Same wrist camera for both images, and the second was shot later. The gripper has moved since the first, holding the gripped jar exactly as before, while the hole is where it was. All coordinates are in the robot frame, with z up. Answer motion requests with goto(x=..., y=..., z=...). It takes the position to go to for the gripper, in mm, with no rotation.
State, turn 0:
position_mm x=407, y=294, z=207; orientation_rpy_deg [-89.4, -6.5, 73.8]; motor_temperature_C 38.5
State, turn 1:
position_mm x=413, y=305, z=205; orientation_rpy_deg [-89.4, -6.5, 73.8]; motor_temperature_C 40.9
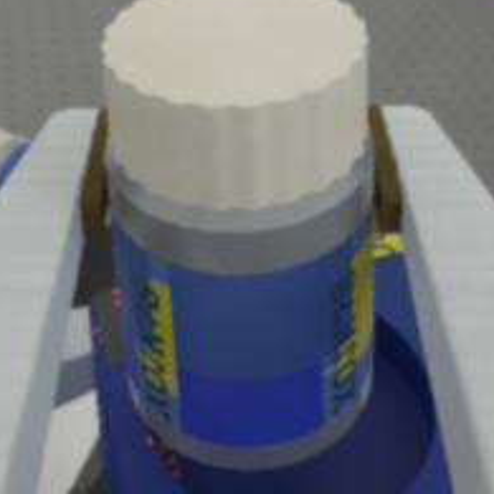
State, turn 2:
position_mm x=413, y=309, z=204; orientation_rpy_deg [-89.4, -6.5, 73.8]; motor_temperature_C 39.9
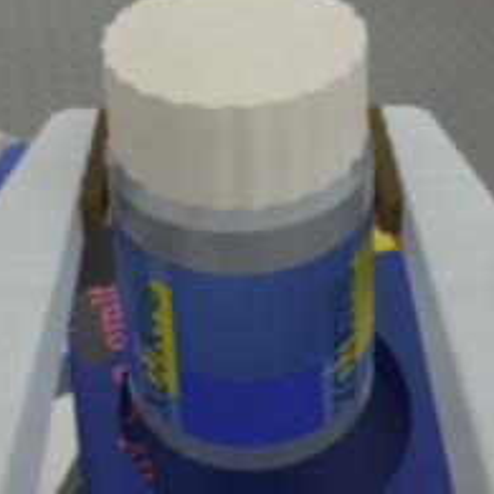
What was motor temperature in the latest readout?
39.9 C
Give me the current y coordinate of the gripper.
309 mm
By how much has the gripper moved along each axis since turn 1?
x=0, y=4, z=-1
